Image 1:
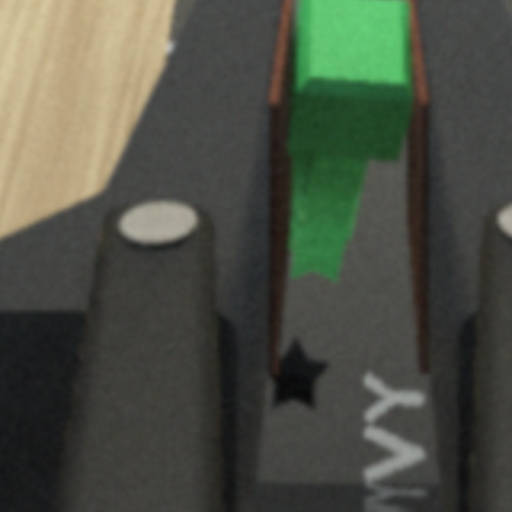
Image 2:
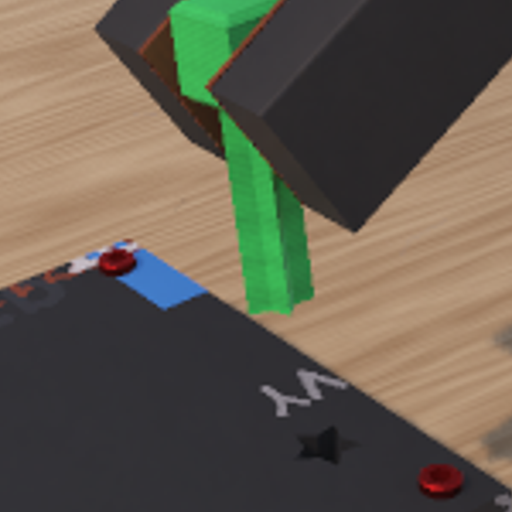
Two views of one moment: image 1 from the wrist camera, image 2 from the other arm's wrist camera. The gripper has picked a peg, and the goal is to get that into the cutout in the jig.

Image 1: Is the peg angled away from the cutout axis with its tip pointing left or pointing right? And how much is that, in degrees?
7° left
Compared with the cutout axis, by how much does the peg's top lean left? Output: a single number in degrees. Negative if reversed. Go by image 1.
-7
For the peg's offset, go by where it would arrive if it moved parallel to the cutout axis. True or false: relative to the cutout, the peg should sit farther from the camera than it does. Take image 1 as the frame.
False
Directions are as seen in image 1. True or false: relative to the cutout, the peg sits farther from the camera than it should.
True
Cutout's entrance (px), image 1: (294, 375)
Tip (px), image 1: (314, 248)
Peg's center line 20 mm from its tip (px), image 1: (336, 139)
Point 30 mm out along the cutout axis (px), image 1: (287, 230)
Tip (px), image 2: (277, 302)
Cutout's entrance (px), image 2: (324, 445)
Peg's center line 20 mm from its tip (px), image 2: (255, 135)
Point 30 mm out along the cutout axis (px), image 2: (314, 215)
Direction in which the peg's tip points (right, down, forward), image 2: [0.13, 0.94, 0.32]
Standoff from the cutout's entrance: 20 mm
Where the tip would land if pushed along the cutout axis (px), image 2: (285, 449)
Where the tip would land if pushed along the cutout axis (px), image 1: (317, 339)
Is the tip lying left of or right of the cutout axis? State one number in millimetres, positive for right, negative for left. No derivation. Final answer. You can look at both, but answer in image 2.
-5
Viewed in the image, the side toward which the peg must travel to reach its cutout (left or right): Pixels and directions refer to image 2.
Right
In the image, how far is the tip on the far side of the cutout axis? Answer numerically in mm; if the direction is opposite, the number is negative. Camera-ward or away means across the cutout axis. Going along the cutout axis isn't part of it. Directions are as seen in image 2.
0
